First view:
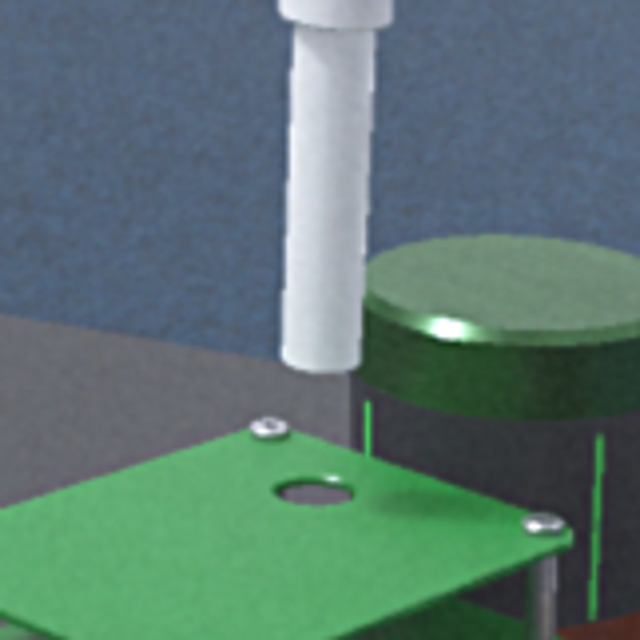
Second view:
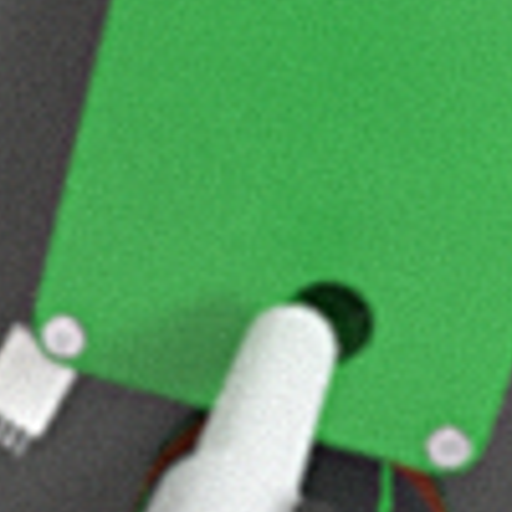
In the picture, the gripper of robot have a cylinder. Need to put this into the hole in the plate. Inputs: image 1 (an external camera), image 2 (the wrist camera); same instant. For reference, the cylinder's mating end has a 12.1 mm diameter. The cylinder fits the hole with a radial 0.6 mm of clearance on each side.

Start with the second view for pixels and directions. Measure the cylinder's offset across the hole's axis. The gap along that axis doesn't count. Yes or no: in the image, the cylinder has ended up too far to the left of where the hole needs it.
Yes
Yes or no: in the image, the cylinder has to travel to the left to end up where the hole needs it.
No
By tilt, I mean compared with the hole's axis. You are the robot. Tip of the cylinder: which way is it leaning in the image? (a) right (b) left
a
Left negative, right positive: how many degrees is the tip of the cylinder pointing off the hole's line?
3°
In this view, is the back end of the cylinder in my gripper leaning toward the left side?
Yes
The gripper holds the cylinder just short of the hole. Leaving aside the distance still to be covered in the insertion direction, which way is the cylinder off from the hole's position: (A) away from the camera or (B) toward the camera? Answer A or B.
B
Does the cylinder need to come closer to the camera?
No.
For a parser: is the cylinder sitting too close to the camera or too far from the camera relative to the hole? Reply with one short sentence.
It is too close to the camera.
